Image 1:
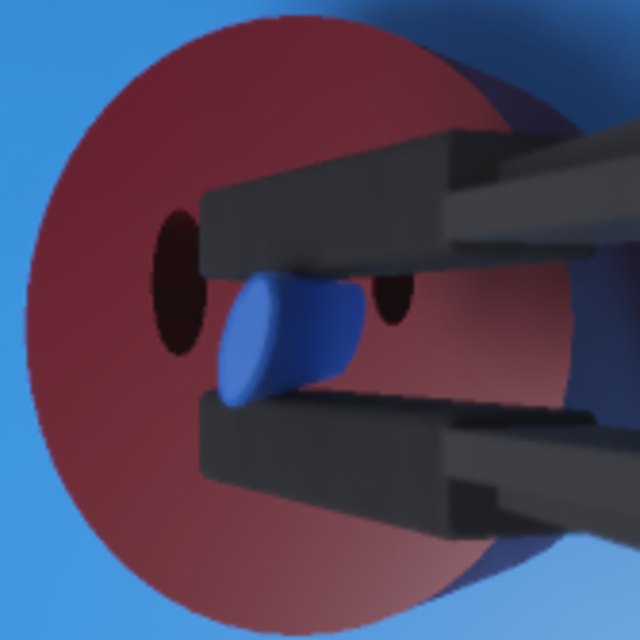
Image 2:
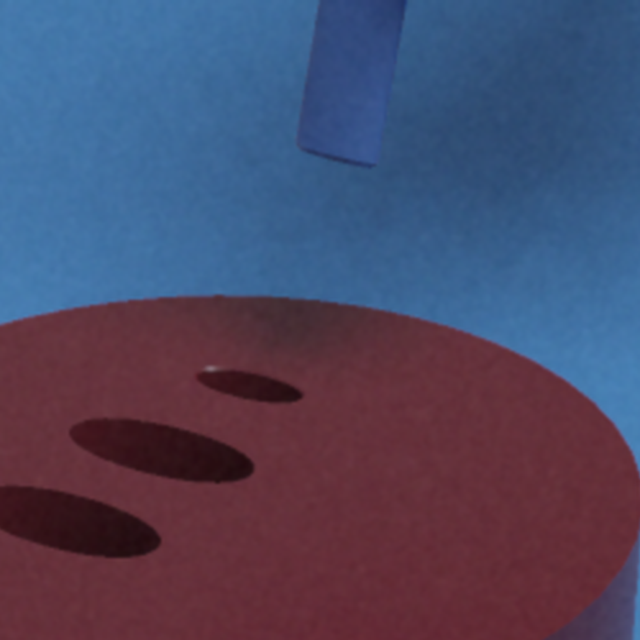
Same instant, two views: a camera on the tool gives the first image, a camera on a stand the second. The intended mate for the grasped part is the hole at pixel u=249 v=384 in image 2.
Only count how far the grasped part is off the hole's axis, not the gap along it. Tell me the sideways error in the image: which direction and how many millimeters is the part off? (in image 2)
Right, 9.1 mm
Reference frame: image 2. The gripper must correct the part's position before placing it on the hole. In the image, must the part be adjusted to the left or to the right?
To the left
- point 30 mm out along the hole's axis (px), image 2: (244, 119)
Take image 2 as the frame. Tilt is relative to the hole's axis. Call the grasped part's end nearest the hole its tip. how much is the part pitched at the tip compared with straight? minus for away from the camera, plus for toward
+14°
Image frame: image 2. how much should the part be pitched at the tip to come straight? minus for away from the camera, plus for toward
-14°
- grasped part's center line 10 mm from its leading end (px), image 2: (352, 59)
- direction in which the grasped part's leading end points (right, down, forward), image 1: [0.35, -0.02, 0.94]
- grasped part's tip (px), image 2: (335, 158)
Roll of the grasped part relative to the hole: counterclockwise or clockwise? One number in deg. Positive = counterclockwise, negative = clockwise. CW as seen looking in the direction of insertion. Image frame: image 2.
-16
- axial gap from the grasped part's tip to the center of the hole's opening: 25.2 mm
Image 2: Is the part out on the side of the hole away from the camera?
Yes
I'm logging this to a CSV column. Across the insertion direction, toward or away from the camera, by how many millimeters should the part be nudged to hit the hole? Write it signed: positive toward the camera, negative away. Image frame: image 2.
0.8
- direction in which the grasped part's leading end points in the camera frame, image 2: [-0.13, 0.94, 0.32]
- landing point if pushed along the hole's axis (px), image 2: (334, 379)
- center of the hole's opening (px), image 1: (392, 276)
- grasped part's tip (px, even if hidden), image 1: (344, 330)
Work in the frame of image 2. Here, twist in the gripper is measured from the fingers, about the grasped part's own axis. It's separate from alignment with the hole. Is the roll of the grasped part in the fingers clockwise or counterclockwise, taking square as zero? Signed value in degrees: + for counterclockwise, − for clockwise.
-16
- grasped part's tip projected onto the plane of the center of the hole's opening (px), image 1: (431, 331)
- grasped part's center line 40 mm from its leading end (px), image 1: (268, 337)
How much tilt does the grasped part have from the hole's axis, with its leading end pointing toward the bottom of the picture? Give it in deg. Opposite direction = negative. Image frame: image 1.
0
